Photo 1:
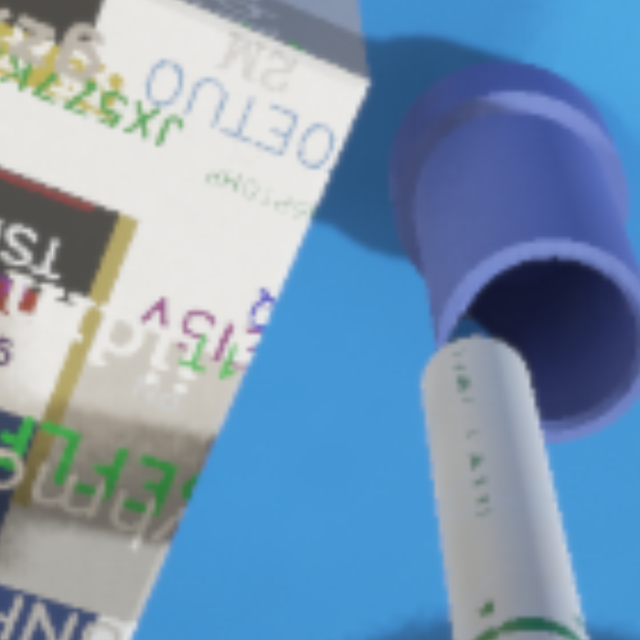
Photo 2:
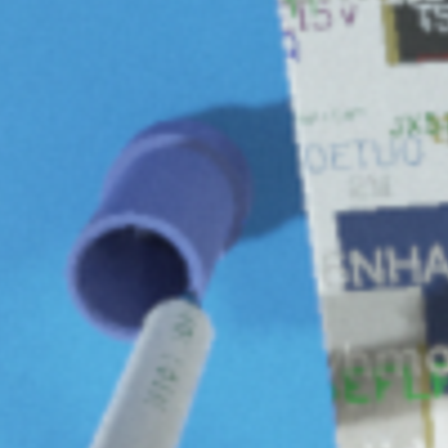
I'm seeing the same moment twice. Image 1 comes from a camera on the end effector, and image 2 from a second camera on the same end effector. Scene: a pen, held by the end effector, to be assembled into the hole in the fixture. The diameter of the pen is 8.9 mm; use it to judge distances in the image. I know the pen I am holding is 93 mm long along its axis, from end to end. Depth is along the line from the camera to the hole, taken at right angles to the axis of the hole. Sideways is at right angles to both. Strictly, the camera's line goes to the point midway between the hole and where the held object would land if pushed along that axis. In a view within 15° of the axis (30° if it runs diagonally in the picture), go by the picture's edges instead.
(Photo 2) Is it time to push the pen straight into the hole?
Not yet. Shift the pen 8.5 mm left and 4.1 mm to the far side. Then guide it straight in.
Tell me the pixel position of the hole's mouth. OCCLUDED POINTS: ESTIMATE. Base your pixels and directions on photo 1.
[549, 344]
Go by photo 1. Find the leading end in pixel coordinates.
[463, 317]
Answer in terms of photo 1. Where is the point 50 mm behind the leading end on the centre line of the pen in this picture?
[517, 624]
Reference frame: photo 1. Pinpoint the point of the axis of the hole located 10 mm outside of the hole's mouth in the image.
[562, 394]
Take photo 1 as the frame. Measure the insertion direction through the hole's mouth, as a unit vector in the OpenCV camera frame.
[-0.18, -0.56, 0.81]
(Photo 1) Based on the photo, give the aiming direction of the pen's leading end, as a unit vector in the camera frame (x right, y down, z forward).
[-0.17, -0.56, 0.81]
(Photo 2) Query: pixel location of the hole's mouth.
[134, 280]
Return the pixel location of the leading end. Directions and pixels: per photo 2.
[194, 292]
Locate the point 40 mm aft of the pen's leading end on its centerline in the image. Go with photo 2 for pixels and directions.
[142, 427]
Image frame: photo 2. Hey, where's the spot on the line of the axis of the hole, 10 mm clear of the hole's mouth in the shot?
[120, 307]
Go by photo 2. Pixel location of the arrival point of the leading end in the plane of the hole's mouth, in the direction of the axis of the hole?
[199, 281]
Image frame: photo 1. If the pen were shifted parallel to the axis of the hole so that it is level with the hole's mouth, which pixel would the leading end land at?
[459, 297]
